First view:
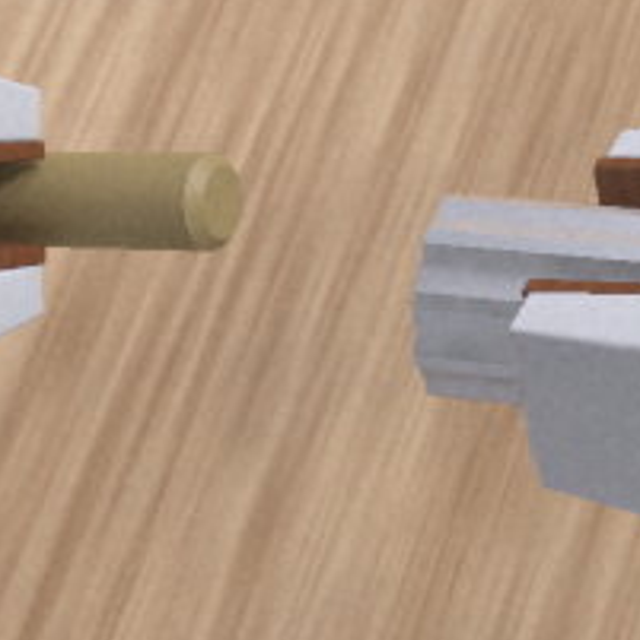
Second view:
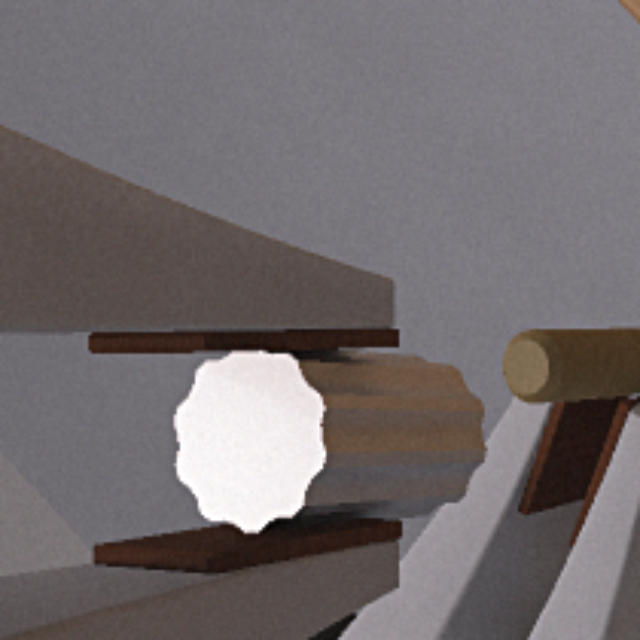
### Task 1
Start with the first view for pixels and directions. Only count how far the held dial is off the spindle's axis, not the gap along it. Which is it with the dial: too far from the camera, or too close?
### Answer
Too close to the camera, 2.7 mm.
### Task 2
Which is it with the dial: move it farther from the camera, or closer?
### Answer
Move it farther from the camera, 2.7 mm.
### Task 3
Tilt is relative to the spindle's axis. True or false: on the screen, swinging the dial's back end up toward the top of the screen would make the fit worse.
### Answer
False
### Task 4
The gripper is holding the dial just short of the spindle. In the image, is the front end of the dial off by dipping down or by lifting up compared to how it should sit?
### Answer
up
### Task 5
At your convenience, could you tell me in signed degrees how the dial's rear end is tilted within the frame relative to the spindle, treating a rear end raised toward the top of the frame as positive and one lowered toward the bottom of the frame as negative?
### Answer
-3.5°
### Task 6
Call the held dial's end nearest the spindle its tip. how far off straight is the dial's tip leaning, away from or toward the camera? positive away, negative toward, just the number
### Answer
-7.2°
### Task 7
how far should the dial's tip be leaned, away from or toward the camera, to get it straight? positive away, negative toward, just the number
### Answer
+7.2°
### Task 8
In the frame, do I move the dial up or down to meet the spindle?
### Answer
up
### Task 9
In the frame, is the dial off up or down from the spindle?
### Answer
down
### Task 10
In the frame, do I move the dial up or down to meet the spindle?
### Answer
up
